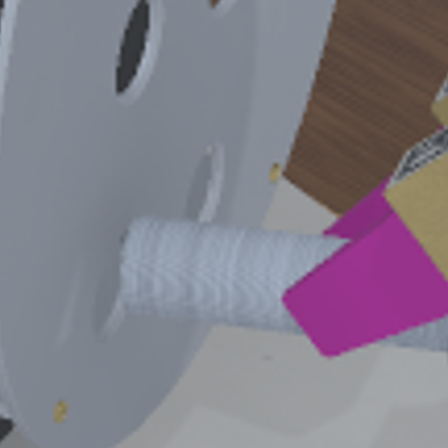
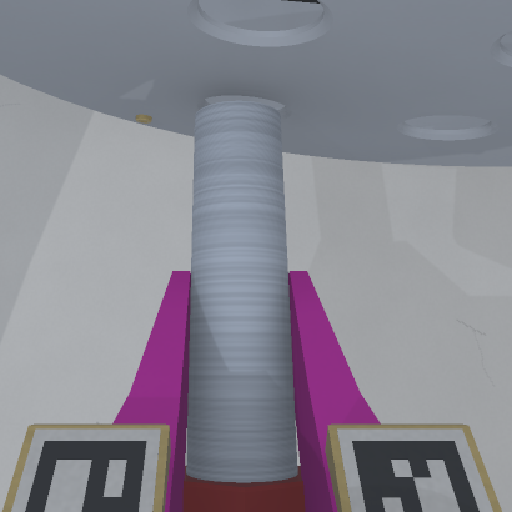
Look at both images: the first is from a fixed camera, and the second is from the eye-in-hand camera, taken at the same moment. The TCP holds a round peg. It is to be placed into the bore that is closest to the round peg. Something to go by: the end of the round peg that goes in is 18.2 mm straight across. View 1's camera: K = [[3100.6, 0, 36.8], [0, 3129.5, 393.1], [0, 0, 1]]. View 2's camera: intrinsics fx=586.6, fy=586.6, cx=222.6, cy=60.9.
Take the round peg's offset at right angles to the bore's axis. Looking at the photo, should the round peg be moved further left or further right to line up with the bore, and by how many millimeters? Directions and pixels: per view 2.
Further right, 1.3 mm
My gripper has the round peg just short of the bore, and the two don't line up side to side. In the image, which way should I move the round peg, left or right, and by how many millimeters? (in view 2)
Right, 1.3 mm
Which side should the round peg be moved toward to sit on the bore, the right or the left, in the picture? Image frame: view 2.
right
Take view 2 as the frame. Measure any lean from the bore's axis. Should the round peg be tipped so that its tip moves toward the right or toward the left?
Its tip should move toward the right.
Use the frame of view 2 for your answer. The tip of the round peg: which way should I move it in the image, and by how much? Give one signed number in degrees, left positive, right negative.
-5°
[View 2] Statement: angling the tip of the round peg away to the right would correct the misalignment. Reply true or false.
true
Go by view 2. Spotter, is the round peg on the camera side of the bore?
Yes
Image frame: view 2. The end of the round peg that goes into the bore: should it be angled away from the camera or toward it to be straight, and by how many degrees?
Toward the camera, 7°
